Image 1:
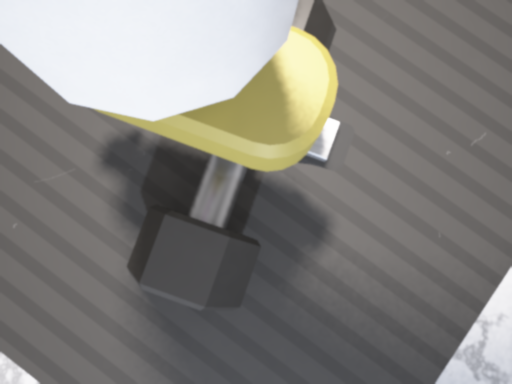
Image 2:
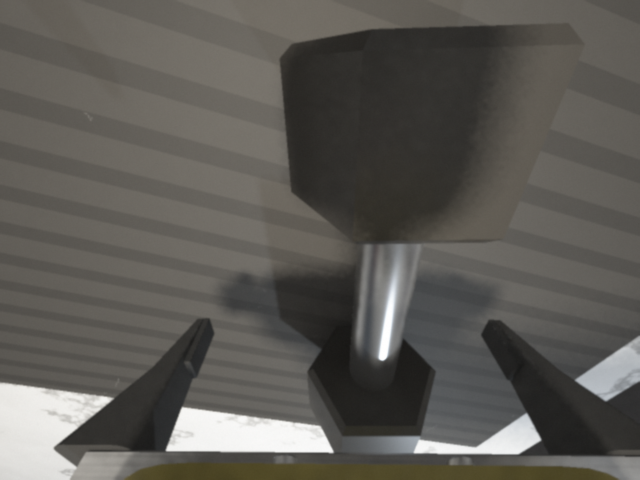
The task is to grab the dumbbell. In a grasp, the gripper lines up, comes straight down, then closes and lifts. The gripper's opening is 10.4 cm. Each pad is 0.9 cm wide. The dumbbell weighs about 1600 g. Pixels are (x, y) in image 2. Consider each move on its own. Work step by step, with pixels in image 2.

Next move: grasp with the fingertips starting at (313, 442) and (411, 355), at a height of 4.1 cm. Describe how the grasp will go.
Way in: clear.
The fingers overlap it by 2.0 cm from their tips.
They meet a corner or a slope.
That's too steep for friction to hold.
Answer: It slips out of the fingers as they lift.

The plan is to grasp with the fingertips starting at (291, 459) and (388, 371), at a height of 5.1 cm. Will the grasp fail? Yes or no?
Way in: clear.
The fingers overlap it by 1.0 cm from their tips.
They meet a corner or a slope.
That's too steep for friction to hold.
Answer: Yes
